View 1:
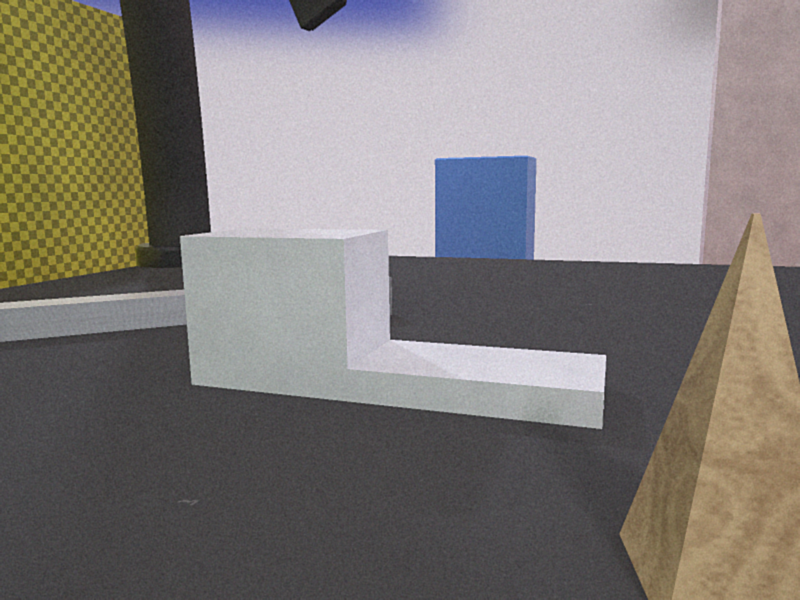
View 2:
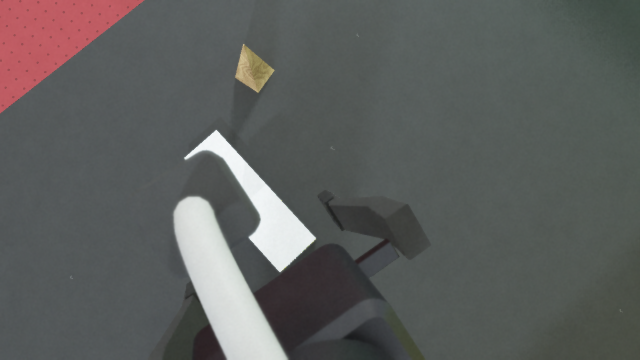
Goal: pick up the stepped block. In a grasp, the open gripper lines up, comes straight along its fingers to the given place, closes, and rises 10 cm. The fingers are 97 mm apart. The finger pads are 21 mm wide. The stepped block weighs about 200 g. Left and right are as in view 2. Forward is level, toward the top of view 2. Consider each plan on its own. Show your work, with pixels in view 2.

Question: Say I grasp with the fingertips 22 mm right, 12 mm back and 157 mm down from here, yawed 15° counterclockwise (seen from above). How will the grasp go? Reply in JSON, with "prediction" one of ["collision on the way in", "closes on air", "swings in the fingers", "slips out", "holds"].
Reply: Open fingertips: (274, 295) and (336, 223)
Their height above the table: -4 mm
Way in: a finger hits the table at (283, 306).
Answer: {"prediction": "collision on the way in"}

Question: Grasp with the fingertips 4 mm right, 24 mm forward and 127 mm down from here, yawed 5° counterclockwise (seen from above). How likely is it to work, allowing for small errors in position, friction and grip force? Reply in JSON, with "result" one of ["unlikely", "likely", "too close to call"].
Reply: Open fingertips: (248, 254) and (325, 191)
Their height above the table: 26 mm
Way in: clear.
The fingers overlap it by 41 mm from their tips.
Width at the pads: 47 mm
Once gripped, the pads press on it about 5° from head-on.
Weight: about 200 g
Center of mass: (265, 216)
The pads can hold that.
Answer: {"result": "likely"}

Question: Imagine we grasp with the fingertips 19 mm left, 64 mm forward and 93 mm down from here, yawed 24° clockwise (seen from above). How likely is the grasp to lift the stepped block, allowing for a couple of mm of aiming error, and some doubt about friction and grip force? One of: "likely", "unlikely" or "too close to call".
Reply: Open fingertips: (207, 186) and (311, 167)
Their height above the table: 60 mm
Way in: clear.
The fingers overlap it by 3 mm from their tips.
They meet a corner or a slope.
That's too steep for friction to hold.
Answer: unlikely

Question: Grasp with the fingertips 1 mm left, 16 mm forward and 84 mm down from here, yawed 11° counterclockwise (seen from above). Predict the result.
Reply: Open fingertips: (237, 270) and (315, 190)
Their height above the table: 69 mm
Way in: clear.
Between the pads: nothing. They close 7 mm short of it.
Answer: The fingers miss it, and close on air.
